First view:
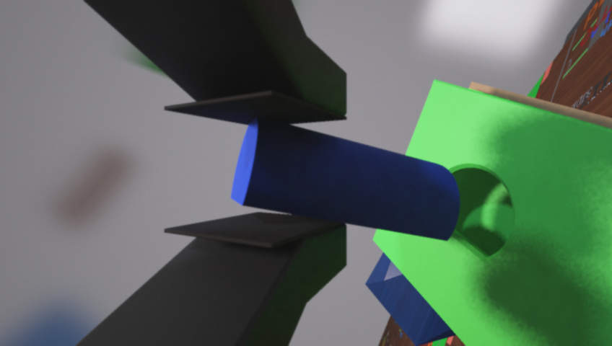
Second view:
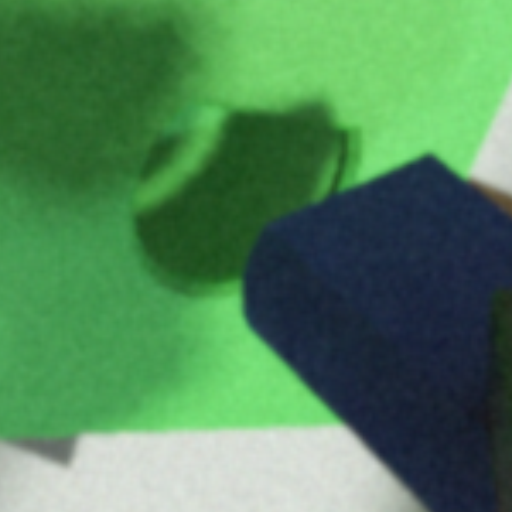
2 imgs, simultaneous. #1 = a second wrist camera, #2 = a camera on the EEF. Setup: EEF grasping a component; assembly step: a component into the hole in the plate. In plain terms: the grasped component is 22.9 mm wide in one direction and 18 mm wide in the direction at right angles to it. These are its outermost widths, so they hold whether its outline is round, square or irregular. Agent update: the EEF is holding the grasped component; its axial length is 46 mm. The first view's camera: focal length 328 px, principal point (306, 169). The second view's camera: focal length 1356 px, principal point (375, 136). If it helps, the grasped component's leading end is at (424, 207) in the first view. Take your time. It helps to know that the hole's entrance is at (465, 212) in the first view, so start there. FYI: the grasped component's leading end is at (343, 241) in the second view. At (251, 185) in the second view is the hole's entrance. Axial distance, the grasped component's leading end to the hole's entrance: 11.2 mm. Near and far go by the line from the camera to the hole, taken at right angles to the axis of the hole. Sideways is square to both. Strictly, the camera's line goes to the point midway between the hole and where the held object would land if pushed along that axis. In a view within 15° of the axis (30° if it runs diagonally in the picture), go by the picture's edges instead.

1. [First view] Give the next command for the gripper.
Tilt the component's tail end 8.2° toward the bottom of the picture and 5.9° nearer to the camera, pivoting on its tip. Turn it 25.0° clockwise, as seen from its tail end. Shift the component 0.9 mm toward the bottom of the picture and 2.9 mm nearer to the camera. Then guide it straight in.
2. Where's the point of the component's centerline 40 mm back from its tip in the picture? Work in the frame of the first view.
(269, 175)
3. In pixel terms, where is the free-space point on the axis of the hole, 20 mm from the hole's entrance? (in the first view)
(405, 210)
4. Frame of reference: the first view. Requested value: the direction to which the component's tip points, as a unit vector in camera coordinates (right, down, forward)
[0.93, 0.21, 0.32]
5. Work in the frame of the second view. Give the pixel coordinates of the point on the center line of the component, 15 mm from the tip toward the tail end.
(457, 344)
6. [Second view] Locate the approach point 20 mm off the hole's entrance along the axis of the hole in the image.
(371, 299)
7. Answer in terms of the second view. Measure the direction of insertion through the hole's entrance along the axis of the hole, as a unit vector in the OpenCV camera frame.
[-0.56, -0.46, 0.69]
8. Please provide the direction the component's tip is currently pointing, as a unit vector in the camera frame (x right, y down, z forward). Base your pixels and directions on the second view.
[-0.64, -0.53, 0.55]
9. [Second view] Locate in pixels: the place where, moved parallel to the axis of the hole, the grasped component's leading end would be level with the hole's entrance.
(278, 181)
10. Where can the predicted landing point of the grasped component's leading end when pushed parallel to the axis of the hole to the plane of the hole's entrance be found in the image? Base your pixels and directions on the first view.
(455, 208)
